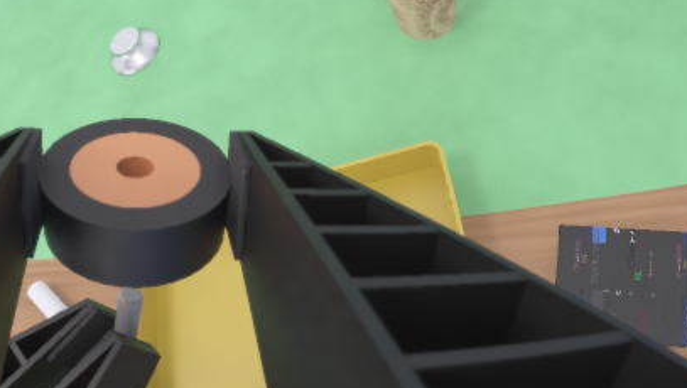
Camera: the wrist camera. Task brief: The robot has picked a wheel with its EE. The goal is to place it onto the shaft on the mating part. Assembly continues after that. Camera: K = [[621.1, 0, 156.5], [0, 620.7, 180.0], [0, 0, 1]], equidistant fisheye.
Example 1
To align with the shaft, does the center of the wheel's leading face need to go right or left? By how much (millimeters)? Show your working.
Leading end at x=134, y=226, shaft at x=131, y=293
Gap along the axis ≈ 21.4 mm
Pushed straight on, it lands at x=122, y=302
Its miss has a component of 7.5 px left
Scale that way ≈ 4.71 px/mm
Offset = 7.5 / 4.71 = 1.6 mm
Final answer: 1.6 mm right
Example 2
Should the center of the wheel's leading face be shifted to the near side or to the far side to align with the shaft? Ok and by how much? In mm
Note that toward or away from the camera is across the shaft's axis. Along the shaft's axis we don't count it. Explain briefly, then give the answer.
Leading end at x=134, y=226, shaft at x=131, y=293
Gap along the axis ≈ 21.4 mm
Pushed straight on, it lands at x=122, y=302
Its miss has a component of 9.8 px to the near side
Scale that way ≈ 3.43 px/mm
Offset = 9.8 / 3.43 = 2.9 mm
Final answer: 2.9 mm to the far side
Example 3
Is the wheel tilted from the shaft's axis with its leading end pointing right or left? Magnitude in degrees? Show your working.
Leading end at x=134, y=226
10 mm back along its center line: x=134, y=183
If it were straight, that would be at x=140, y=184
The difference has a component of 5.7 px left
At about 5.62 px/mm, that's 5.7 / 5.62 = 1.0 mm
Its rear end leans asin(1.0 / 10) = 6° that way, so its leading end points right
Final answer: 6° right
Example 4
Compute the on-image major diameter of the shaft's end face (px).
20
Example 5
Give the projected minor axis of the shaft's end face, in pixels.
14
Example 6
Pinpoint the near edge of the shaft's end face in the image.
x=130, y=301
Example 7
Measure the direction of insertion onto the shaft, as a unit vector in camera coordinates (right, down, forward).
[-0.14, 0.80, 0.59]
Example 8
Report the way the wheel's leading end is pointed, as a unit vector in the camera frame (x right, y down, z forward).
[-0.03, 0.81, 0.59]
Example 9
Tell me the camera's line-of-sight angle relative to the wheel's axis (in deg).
50
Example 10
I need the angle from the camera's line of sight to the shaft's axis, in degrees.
43
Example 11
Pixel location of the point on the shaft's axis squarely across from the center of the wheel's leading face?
x=144, y=218
